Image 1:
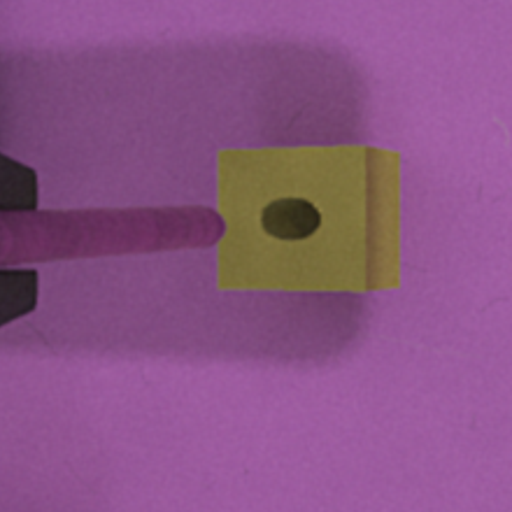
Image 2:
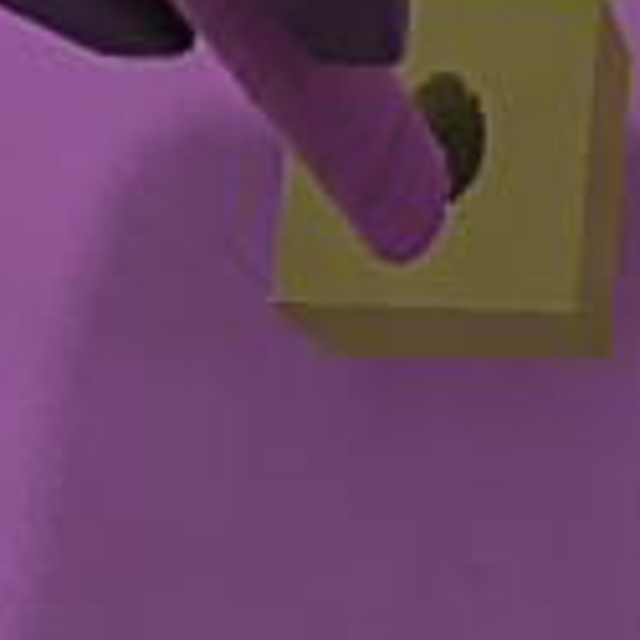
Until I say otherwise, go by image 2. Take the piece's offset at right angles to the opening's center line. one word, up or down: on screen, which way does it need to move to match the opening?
up

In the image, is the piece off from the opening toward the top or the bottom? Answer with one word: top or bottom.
bottom

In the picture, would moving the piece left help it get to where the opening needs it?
Yes

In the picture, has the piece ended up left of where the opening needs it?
No

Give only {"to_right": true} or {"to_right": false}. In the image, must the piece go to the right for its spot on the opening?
{"to_right": false}

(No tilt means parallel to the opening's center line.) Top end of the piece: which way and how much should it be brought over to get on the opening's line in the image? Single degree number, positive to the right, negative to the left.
-2.7°
